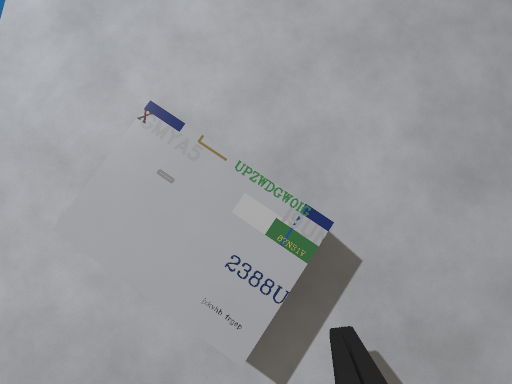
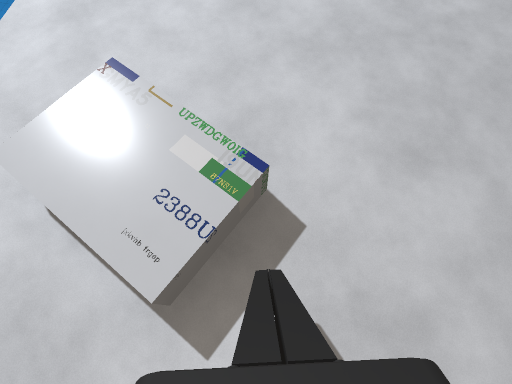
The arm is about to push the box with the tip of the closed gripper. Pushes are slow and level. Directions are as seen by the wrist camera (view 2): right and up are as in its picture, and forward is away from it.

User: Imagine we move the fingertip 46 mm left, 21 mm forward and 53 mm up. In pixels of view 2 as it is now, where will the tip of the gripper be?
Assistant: (197, 186)

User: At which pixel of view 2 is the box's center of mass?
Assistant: (139, 172)

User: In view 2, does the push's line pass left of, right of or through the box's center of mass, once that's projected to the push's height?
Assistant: Right of it

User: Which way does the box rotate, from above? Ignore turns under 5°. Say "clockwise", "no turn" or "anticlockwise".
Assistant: anticlockwise
